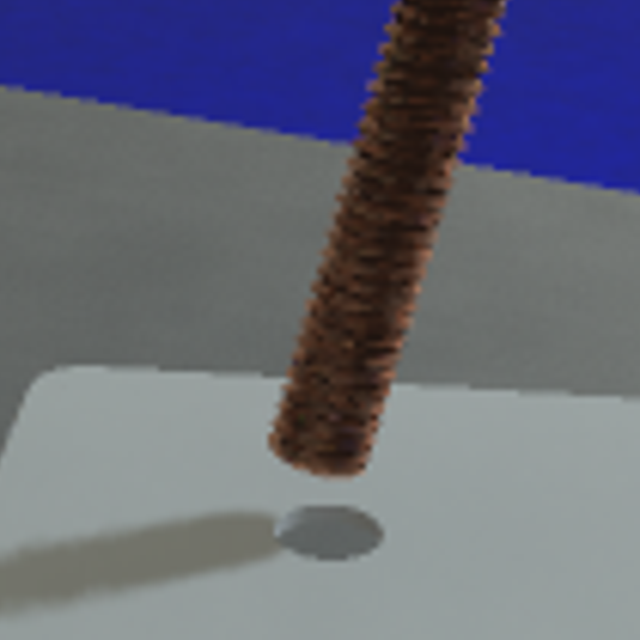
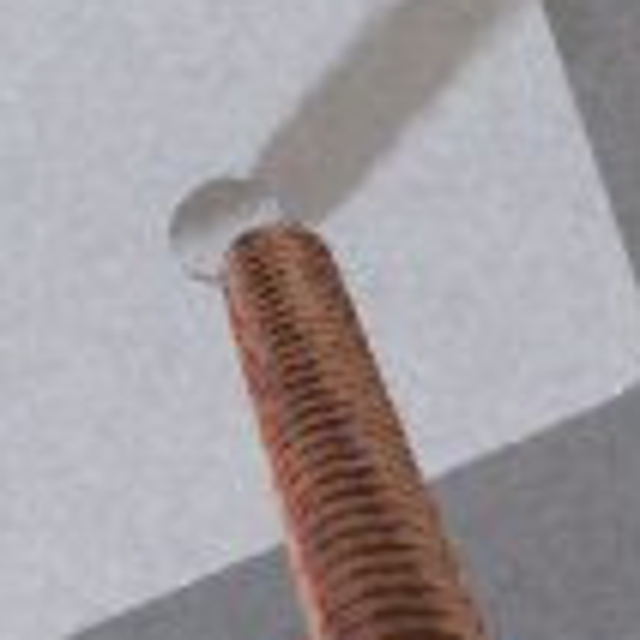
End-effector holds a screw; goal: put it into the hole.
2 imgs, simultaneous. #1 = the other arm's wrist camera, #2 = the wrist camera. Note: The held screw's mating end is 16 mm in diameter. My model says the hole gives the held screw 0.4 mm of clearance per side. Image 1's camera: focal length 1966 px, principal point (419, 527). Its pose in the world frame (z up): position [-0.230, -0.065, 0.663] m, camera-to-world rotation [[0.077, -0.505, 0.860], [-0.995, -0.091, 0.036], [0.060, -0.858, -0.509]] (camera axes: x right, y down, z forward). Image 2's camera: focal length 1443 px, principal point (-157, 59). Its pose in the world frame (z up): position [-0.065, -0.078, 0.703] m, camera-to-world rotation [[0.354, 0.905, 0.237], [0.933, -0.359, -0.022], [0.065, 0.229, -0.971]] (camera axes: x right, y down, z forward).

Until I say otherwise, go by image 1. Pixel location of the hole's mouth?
(329, 531)

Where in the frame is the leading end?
(316, 456)

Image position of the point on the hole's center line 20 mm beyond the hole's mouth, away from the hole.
(334, 416)

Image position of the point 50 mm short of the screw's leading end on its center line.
(409, 143)

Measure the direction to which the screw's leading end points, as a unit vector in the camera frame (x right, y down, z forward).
[-0.28, 0.87, 0.40]

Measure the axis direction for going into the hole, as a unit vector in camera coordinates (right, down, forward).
[-0.06, 0.86, 0.51]

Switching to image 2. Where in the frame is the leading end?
(275, 268)

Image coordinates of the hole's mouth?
(225, 231)

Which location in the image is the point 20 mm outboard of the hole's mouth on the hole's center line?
(274, 283)

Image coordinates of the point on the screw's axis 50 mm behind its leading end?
(357, 518)

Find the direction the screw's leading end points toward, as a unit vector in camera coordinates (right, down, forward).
[0.10, -0.41, 0.91]

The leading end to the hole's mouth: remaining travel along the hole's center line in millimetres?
12 mm

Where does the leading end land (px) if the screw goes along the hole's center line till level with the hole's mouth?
(247, 239)

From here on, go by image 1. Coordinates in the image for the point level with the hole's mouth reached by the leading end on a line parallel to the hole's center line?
(314, 522)

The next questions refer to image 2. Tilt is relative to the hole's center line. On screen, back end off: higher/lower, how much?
Lower, 10.7°

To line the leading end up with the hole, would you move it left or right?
left

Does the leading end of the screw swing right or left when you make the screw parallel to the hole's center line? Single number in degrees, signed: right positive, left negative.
-9.3

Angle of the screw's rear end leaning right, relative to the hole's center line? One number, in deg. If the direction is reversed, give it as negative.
-9.3
